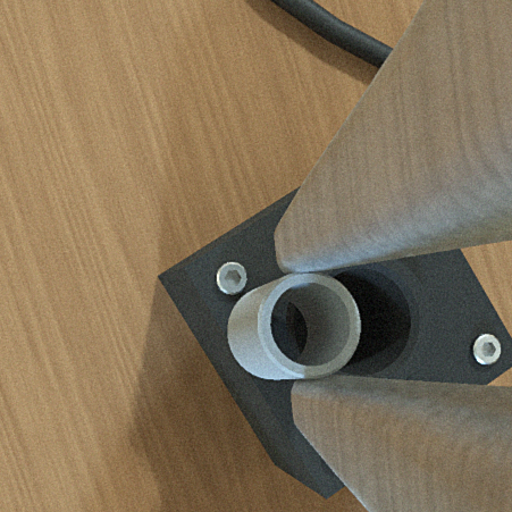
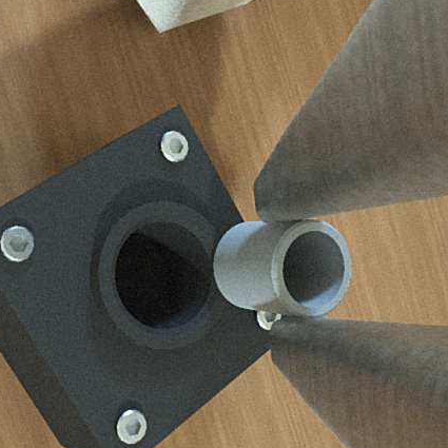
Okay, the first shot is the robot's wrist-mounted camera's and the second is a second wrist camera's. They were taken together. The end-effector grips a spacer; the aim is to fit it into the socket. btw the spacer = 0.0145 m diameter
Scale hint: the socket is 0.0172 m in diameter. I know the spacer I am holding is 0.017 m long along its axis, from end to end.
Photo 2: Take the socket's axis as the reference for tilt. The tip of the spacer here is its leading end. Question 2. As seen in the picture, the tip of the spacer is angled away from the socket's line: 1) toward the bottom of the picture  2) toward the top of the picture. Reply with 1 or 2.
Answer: 2
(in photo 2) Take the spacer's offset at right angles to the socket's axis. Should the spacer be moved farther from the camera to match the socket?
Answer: No
